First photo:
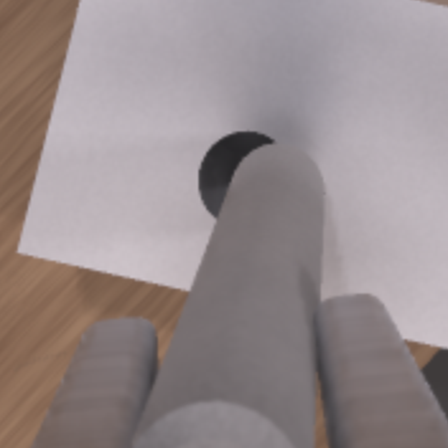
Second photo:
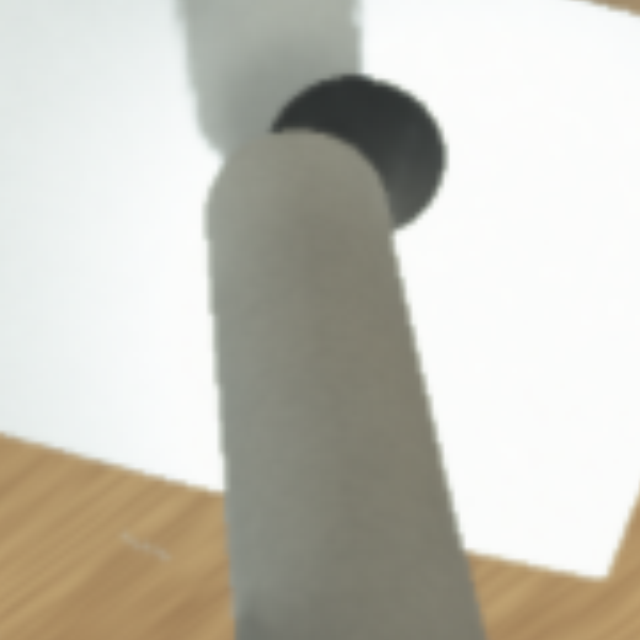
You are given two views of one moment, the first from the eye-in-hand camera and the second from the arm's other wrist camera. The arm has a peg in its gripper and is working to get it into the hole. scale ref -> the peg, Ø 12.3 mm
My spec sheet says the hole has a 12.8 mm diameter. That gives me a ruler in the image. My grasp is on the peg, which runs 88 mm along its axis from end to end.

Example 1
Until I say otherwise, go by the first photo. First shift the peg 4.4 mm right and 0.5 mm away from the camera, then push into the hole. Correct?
No. That move goes the wrong way. Swing the peg's back end 3.4° right and 3.3° away from the camera, pivoting on its tip. Move the peg 4.4 mm left and 0.5 mm away from the camera. Then guide it straight in.
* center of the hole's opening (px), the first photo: (245, 179)
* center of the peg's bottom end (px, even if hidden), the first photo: (278, 190)
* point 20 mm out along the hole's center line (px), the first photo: (242, 226)
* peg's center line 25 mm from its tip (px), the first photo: (267, 242)
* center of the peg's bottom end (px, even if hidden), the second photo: (293, 202)
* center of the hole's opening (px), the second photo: (356, 160)
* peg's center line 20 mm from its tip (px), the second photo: (315, 354)
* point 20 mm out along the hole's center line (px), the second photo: (367, 283)
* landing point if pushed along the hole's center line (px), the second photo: (292, 163)
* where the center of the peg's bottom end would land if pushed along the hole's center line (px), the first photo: (277, 175)
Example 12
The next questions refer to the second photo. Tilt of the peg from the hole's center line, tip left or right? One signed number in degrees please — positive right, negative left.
-3.0
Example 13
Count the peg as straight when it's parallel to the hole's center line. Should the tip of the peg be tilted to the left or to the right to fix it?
The tip should be tilted to the right.
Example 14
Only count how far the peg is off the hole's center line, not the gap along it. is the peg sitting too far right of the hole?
no
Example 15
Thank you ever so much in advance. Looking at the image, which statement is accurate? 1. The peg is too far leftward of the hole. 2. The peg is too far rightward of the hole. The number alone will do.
1
